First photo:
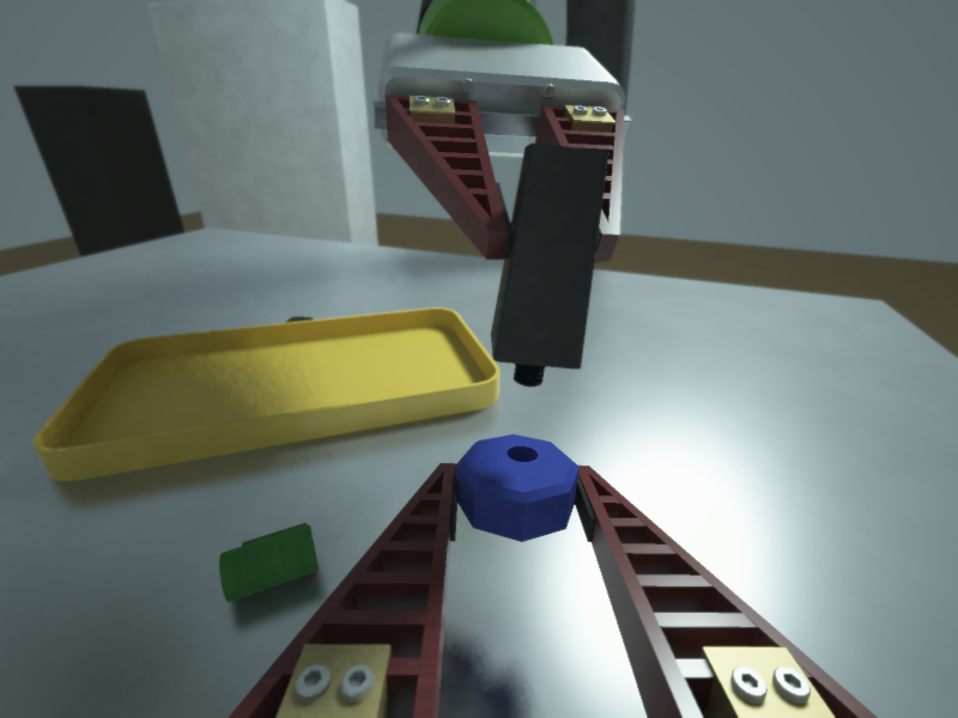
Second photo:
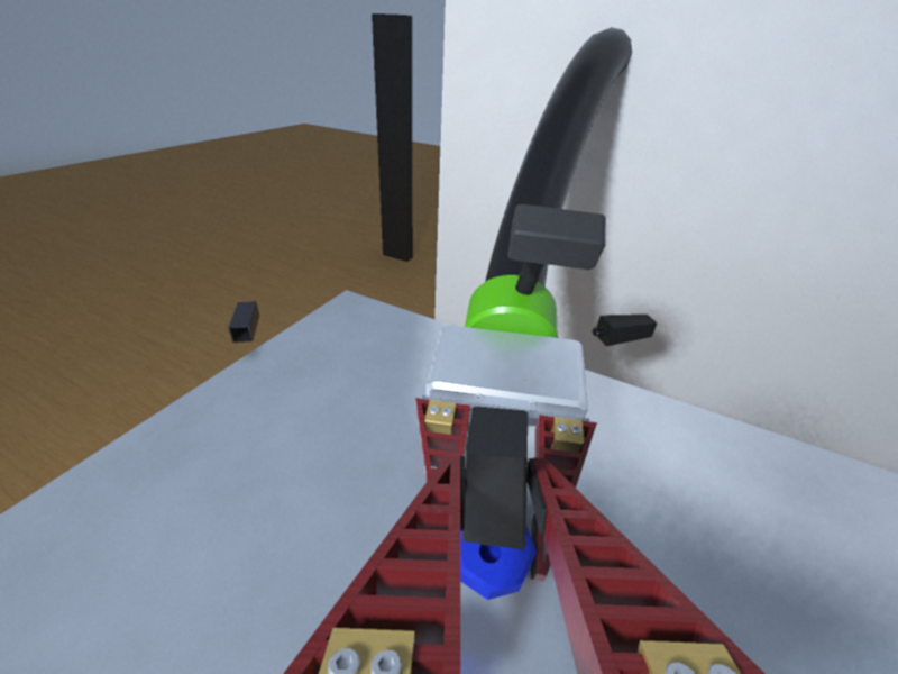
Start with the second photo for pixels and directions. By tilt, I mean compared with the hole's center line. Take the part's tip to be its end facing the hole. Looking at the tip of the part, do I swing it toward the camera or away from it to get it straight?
Away
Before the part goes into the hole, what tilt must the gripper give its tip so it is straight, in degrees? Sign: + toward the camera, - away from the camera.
-4°
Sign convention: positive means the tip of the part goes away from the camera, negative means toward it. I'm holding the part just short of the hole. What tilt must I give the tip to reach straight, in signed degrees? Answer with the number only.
4
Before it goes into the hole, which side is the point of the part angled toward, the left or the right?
It's angled toward the right.
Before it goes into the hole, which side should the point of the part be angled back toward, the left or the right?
It should be angled back toward the left.
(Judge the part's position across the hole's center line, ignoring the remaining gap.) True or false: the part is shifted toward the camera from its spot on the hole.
False
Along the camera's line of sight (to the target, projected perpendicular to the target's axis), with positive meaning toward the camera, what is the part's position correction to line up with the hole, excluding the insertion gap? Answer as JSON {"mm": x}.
{"mm": 1.4}
